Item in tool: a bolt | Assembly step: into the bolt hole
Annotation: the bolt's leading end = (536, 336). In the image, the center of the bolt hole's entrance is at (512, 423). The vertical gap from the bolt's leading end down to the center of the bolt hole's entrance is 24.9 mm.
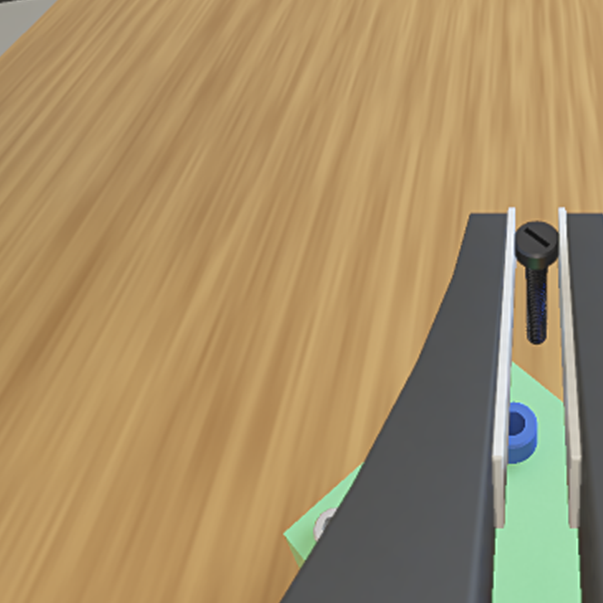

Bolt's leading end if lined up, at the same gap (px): (508, 330)
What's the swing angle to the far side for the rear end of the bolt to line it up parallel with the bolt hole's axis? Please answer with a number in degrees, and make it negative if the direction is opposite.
6
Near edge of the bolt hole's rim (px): (512, 435)
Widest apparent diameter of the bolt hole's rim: 26 px
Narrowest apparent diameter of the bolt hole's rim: 24 px
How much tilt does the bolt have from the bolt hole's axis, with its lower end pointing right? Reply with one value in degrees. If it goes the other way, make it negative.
0
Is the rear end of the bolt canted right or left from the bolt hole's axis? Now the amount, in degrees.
0 degrees
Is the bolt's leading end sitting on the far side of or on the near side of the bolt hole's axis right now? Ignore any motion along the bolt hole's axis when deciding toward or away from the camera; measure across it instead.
Near side
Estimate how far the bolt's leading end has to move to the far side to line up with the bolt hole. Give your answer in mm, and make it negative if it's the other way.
1
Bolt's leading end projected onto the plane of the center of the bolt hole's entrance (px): (536, 429)
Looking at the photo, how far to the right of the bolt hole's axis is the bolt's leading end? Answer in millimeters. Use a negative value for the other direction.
4
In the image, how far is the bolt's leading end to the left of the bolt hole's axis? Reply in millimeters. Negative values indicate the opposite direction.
-4
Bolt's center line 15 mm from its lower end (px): (536, 276)
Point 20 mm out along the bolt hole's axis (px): (509, 350)
